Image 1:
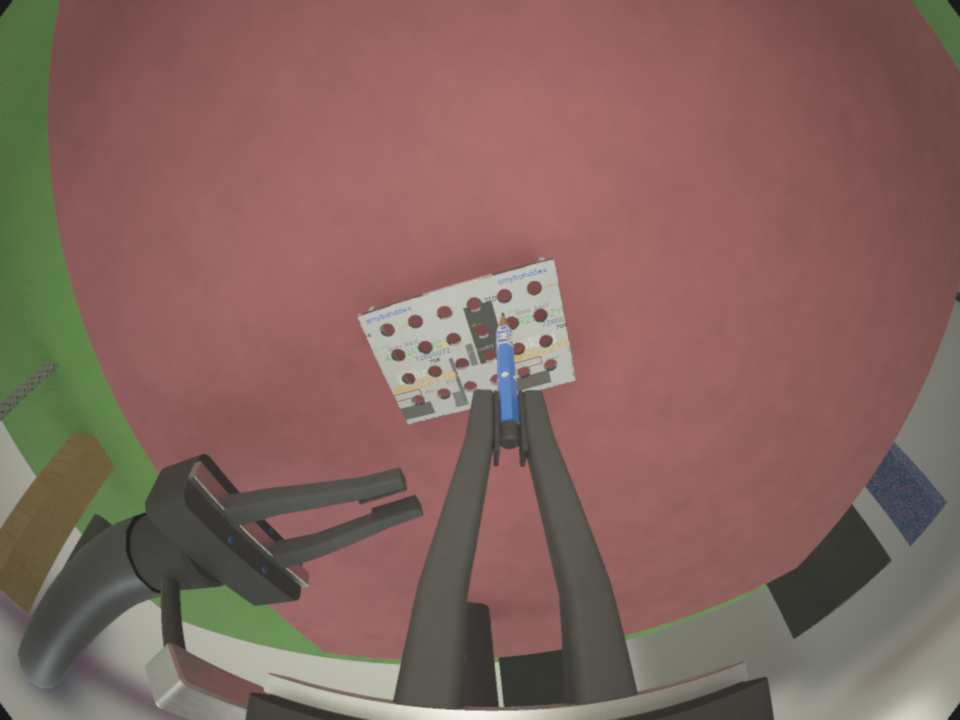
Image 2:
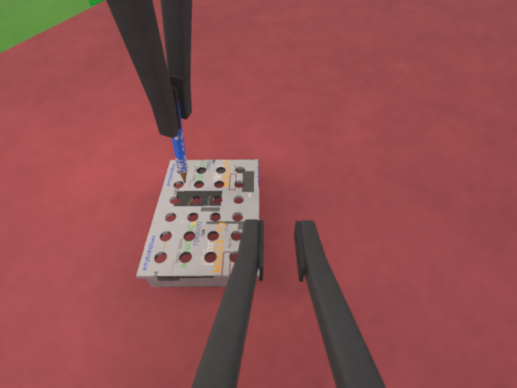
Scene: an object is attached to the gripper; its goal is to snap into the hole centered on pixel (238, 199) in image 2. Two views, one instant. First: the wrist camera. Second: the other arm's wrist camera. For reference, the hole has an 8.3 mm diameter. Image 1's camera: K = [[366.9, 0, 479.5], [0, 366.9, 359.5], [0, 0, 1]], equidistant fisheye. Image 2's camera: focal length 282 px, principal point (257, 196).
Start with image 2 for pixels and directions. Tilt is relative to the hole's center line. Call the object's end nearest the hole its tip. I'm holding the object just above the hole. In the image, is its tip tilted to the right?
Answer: No
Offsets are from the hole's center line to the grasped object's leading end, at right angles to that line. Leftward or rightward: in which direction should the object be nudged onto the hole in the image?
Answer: Rightward
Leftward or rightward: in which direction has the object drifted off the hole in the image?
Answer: Leftward
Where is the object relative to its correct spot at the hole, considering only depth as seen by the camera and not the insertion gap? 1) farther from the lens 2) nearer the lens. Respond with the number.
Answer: 1
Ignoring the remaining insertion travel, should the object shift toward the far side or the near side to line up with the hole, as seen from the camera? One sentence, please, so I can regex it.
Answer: It should shift toward the near side.
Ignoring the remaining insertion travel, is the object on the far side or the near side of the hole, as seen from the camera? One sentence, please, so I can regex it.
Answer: It is on the far side.
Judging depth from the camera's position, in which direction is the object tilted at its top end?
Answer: Toward the camera's position
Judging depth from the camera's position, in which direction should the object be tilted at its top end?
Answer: Away from the camera's position
